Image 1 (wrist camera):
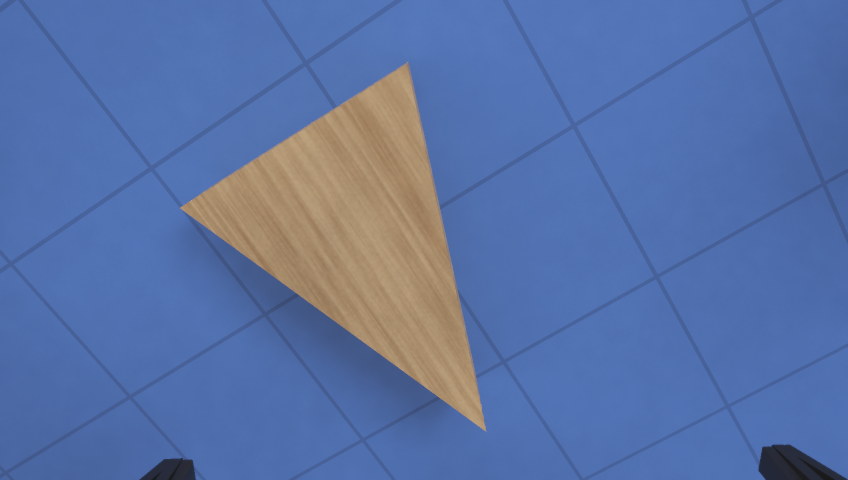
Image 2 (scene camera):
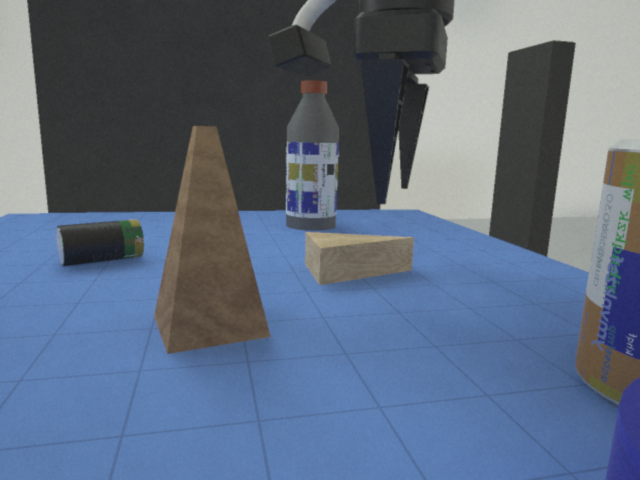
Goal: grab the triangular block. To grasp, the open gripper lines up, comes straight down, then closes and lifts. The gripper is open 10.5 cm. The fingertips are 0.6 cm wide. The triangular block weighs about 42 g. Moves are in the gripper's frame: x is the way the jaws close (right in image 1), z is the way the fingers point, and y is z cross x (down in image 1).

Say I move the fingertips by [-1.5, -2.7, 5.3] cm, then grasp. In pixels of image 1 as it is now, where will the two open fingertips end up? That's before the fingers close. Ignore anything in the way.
[194, 245] and [605, 237]

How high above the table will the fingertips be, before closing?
1.0 cm

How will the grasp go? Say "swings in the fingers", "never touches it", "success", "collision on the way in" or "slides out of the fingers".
success

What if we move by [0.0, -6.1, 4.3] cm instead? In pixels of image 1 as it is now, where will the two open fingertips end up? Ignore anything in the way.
[226, 114] and [696, 105]

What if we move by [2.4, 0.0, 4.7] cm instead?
[352, 347] and [753, 338]
